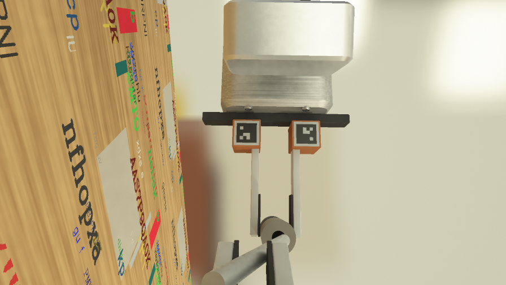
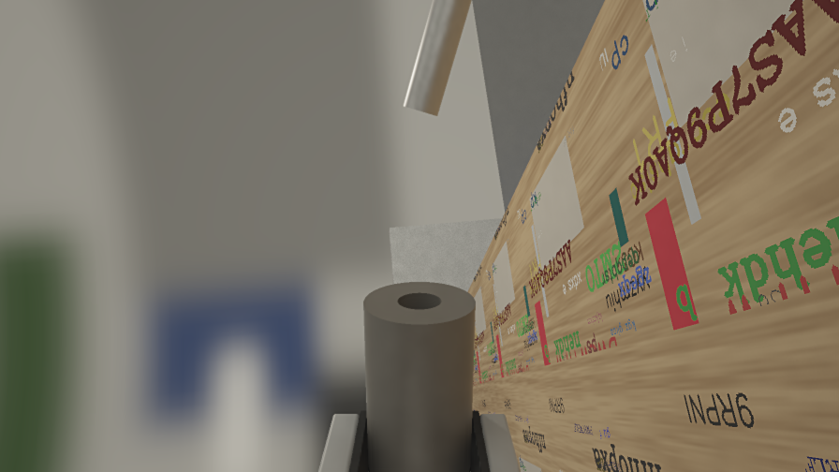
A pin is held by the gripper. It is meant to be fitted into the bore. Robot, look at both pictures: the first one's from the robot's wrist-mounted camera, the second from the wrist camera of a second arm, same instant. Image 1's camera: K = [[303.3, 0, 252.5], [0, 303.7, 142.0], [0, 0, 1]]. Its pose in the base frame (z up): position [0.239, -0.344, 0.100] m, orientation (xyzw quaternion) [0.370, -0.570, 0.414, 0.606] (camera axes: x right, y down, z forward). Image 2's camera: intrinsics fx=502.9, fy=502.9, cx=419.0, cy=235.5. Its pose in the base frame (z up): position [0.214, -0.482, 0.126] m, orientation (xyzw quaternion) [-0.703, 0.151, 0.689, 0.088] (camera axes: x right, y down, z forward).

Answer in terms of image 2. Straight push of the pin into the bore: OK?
Not yet. Swing the pin's tail end 16 degrees left, pivoting on its tip. Move the pin 1.9 mm farther from the camera. Then push it straight in.
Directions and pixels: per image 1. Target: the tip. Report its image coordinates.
[284, 240]
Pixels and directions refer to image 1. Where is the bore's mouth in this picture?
[278, 237]
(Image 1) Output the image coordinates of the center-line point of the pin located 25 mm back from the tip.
[269, 249]
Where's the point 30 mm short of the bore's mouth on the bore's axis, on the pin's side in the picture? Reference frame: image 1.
[284, 245]
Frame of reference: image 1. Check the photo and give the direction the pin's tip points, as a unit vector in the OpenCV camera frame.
[0.28, 0.19, 0.94]
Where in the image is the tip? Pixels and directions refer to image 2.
[420, 111]
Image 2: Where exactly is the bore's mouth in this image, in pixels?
[419, 300]
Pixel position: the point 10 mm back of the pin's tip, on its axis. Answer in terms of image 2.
[441, 37]
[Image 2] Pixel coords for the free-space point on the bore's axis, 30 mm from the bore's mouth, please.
[419, 103]
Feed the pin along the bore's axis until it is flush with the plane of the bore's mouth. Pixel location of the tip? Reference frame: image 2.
[420, 305]
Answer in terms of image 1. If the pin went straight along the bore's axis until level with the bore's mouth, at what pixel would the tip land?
[278, 233]
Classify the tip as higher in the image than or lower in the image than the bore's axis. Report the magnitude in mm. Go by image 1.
1.9 mm higher
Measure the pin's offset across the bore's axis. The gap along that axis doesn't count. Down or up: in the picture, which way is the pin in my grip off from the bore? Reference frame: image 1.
up
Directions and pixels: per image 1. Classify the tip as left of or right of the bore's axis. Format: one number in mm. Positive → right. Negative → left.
-0.1
